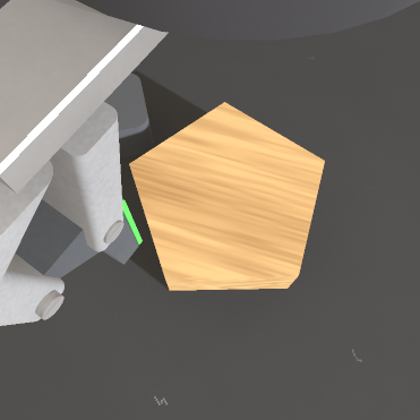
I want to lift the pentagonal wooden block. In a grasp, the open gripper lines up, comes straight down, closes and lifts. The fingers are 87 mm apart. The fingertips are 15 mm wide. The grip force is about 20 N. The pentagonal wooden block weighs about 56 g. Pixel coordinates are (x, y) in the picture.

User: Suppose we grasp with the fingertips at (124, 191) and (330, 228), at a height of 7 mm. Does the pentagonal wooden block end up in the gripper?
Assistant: Yes.
